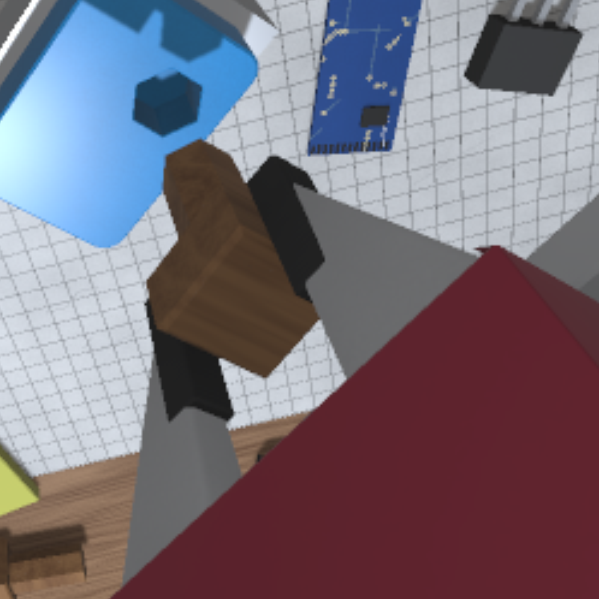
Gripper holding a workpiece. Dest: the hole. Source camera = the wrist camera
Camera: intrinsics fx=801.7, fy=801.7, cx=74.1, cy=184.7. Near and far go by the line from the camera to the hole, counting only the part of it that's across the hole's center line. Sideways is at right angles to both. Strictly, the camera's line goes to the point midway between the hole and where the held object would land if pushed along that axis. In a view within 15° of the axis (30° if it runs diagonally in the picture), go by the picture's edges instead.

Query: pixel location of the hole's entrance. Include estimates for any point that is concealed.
(167, 103)

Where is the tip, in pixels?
(196, 172)

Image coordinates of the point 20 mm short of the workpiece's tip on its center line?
(217, 221)

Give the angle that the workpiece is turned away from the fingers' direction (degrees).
5.1

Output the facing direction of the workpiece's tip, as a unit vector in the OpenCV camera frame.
[-0.06, -0.47, 0.88]

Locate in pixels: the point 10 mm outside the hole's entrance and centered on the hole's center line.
(174, 122)

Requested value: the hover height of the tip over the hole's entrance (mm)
32.3

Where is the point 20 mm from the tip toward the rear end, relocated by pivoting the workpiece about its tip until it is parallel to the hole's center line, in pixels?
(216, 228)

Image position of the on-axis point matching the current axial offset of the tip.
(192, 172)

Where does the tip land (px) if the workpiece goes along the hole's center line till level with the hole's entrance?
(170, 103)

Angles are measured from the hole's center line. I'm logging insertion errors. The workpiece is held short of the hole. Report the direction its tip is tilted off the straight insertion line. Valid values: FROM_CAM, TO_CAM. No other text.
FROM_CAM

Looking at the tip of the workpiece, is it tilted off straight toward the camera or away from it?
Away

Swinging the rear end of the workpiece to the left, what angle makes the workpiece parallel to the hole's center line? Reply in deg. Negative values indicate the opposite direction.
1.5
